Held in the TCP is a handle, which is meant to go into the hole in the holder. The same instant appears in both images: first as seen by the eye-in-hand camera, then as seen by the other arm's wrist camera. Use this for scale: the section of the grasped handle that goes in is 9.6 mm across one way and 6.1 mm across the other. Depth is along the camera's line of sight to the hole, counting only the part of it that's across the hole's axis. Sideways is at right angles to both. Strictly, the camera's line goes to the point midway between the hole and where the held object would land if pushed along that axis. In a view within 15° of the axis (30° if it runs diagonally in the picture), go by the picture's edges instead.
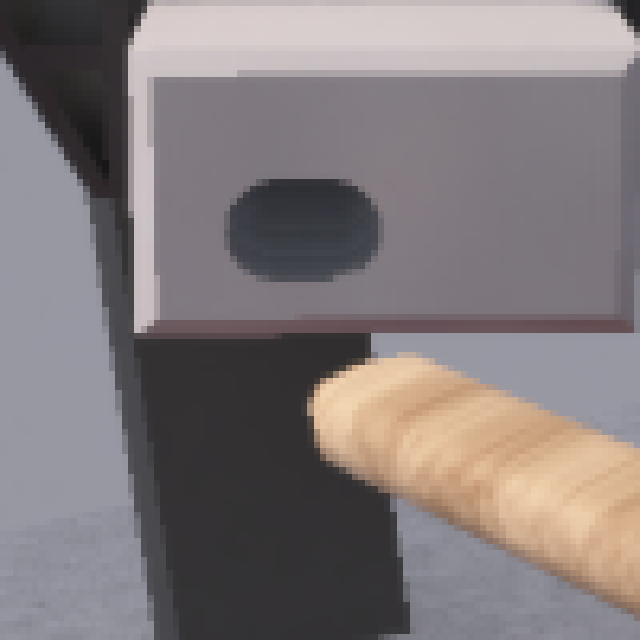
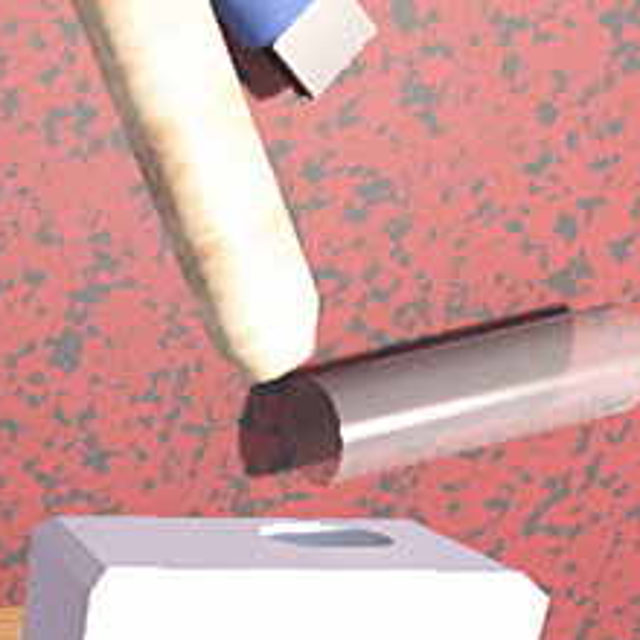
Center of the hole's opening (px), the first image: (303, 230)
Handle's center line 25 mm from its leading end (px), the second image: (174, 93)
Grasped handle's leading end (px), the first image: (348, 397)
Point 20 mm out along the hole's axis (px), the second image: (374, 293)
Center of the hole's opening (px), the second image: (326, 536)
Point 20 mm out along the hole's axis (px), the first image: (301, 300)
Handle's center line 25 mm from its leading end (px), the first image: (569, 499)
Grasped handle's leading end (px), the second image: (280, 365)
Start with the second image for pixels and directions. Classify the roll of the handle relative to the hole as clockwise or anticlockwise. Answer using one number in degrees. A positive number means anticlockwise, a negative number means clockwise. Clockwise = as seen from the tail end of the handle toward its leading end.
+16
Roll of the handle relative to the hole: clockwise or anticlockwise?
Anticlockwise
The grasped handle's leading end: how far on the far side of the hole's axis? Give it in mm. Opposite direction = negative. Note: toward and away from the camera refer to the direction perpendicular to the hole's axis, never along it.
+6.2
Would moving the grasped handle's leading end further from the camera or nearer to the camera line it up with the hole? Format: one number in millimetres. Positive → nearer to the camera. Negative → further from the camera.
+6.2
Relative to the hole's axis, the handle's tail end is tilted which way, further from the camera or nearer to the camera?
Nearer
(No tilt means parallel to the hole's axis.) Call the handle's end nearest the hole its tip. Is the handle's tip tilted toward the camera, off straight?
No.
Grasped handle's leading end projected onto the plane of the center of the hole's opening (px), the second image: (254, 513)
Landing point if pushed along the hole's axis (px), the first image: (347, 345)
